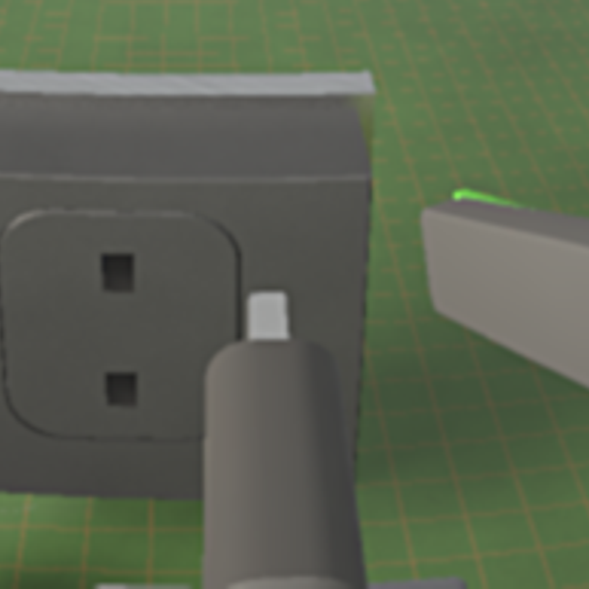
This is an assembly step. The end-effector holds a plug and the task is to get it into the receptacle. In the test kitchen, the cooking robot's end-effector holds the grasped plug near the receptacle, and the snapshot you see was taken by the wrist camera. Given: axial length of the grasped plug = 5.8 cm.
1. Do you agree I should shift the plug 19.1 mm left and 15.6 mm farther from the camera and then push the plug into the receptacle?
Yes. It's already straight, so go ahead.
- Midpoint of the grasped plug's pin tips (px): (264,382)
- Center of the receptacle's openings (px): (119,333)
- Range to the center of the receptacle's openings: 21.0 cm
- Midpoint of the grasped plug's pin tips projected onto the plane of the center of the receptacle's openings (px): (256,250)
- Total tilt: 1°
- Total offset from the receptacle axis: 24.6 mm
